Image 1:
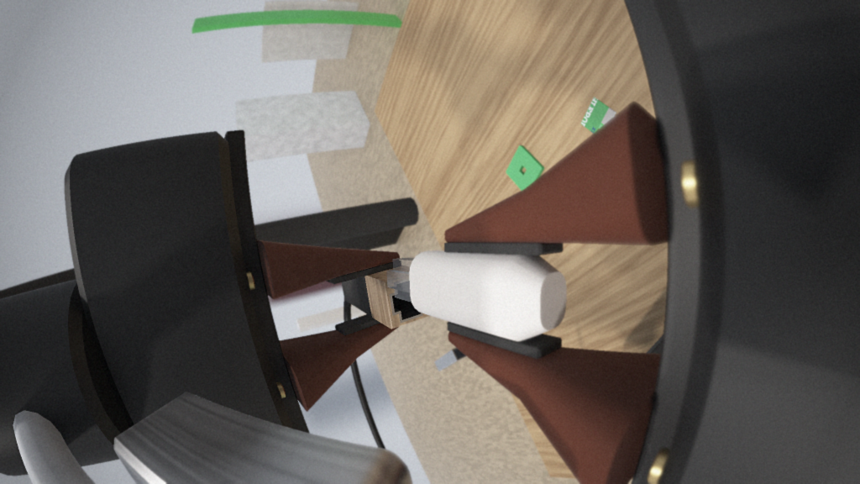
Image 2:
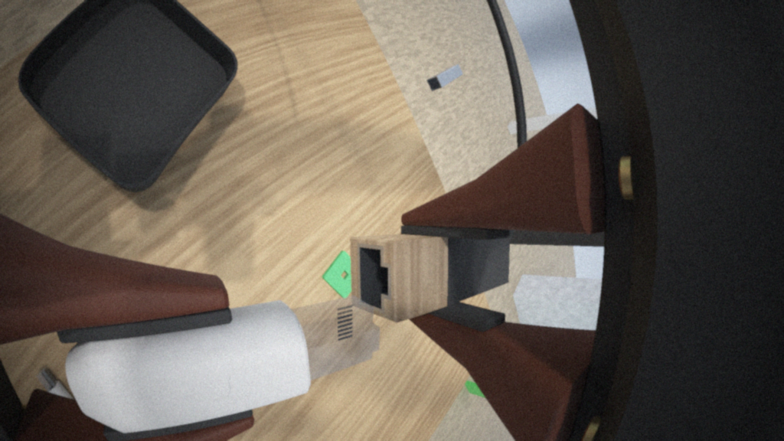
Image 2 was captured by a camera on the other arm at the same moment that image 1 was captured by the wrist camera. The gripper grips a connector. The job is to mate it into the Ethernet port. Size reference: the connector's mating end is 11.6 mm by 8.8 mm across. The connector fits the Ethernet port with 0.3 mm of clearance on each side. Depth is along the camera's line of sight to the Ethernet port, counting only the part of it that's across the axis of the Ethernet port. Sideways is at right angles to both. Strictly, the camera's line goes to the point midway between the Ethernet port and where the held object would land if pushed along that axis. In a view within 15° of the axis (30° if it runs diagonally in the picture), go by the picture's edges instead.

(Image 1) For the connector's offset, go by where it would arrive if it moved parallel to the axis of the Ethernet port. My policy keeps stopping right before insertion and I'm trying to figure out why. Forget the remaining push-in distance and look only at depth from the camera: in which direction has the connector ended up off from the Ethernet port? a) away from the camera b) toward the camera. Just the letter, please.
b

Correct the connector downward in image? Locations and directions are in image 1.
Yes

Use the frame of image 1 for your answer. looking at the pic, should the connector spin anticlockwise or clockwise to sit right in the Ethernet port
anticlockwise

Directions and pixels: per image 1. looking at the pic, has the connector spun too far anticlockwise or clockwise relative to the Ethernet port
clockwise

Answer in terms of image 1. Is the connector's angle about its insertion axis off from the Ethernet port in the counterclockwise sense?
No.

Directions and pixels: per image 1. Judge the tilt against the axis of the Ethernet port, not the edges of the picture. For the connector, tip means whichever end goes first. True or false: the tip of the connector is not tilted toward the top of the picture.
True

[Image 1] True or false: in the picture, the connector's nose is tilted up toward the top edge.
False
